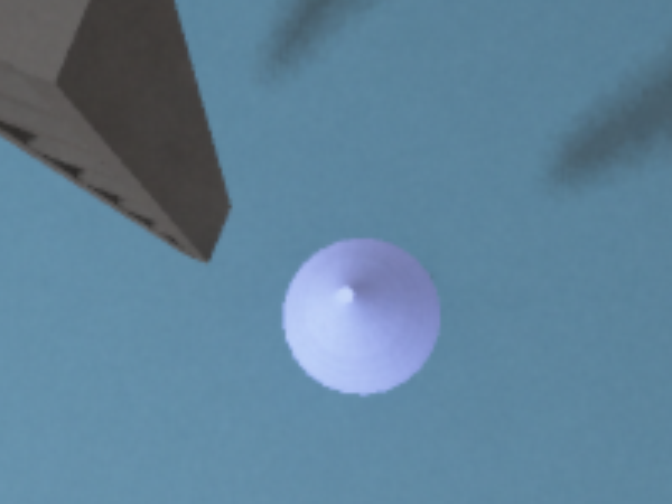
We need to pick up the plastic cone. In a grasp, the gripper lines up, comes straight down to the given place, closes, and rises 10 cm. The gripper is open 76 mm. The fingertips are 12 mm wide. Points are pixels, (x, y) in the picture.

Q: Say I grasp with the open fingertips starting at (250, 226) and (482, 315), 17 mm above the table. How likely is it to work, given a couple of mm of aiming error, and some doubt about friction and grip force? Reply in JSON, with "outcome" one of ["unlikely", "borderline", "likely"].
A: {"outcome": "borderline"}
